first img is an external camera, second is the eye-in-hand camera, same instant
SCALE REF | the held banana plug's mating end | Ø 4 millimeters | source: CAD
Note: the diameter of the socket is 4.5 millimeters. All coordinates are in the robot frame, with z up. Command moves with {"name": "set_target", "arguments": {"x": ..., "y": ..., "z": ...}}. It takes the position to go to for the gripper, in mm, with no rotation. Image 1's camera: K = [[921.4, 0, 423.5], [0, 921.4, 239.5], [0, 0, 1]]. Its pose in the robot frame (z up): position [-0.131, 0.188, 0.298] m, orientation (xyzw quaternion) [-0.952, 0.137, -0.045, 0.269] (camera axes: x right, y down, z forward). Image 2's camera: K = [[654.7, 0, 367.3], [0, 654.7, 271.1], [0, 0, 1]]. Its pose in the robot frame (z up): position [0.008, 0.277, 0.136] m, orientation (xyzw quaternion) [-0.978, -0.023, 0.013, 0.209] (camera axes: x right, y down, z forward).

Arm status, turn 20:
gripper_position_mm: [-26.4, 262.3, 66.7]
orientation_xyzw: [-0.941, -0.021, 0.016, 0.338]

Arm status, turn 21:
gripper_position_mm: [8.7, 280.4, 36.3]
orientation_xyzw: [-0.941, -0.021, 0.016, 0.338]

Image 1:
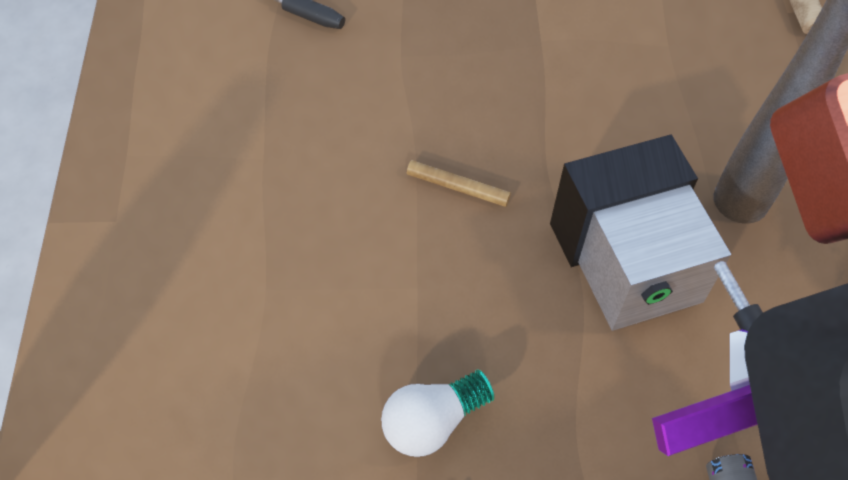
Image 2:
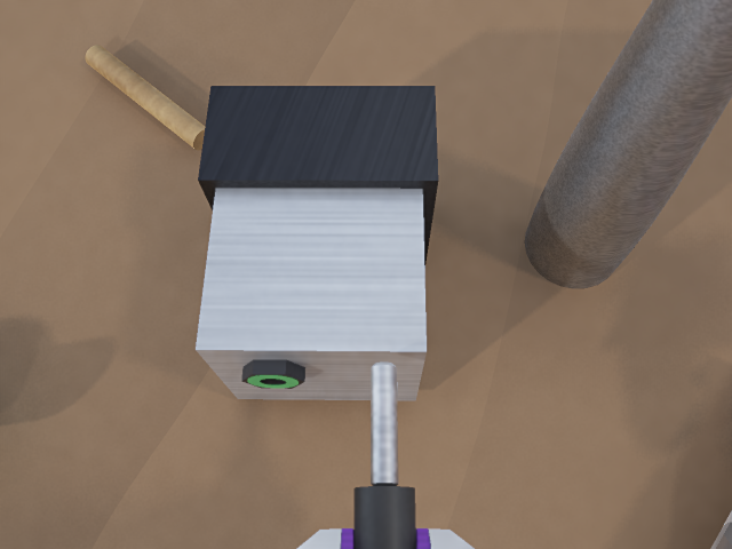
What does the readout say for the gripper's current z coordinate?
36.3 mm

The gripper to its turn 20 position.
{"name": "set_target", "arguments": {"x": -26.4, "y": 262.3, "z": 66.7}}

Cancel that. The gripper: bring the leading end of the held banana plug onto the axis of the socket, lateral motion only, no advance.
{"name": "set_target", "arguments": {"x": -10.0, "y": 279.7, "z": 24.4}}
